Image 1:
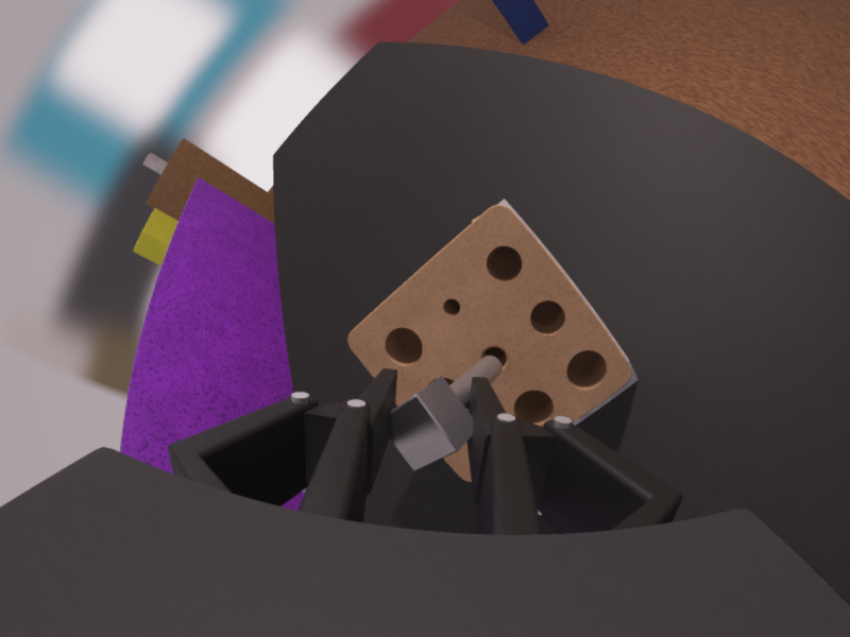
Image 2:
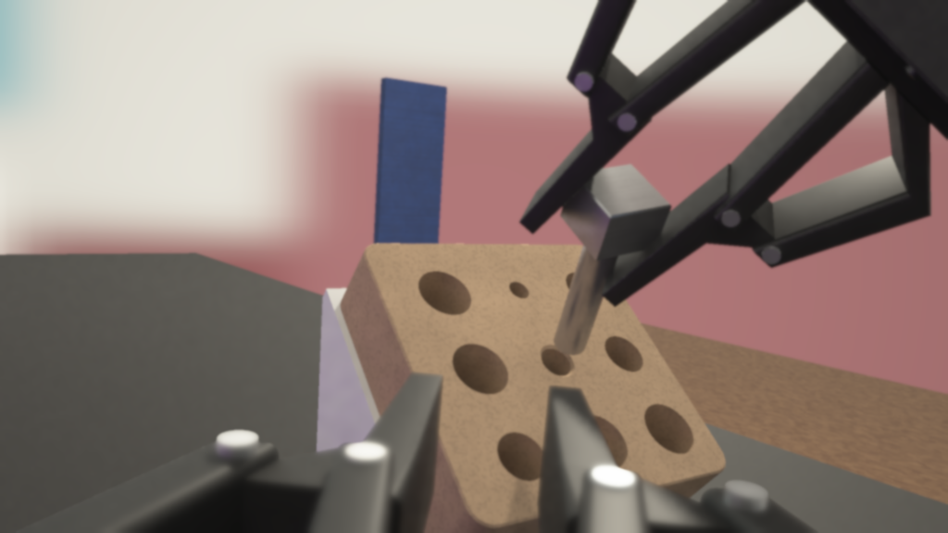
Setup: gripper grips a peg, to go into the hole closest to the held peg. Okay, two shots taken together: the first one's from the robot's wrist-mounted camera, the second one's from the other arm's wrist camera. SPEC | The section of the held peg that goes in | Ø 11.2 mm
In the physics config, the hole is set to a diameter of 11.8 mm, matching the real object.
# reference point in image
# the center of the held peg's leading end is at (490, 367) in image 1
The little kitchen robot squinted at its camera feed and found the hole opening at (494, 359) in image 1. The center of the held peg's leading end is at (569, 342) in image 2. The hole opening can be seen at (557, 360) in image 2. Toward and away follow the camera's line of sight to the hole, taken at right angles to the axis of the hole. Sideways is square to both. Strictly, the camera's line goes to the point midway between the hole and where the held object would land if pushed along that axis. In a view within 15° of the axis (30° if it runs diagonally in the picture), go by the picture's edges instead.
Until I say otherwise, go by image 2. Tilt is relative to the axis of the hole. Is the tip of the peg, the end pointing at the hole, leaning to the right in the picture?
Yes
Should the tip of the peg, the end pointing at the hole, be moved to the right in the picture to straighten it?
No
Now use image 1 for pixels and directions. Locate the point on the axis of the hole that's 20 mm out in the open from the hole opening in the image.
(490, 372)
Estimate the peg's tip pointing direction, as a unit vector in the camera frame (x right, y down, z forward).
[0.51, -0.22, 0.83]
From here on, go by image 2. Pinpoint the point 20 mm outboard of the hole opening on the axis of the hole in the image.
(585, 325)
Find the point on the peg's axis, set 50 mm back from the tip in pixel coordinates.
(607, 229)
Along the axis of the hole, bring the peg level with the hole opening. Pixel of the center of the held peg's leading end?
(555, 360)
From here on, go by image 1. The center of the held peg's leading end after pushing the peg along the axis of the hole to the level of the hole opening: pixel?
(492, 360)
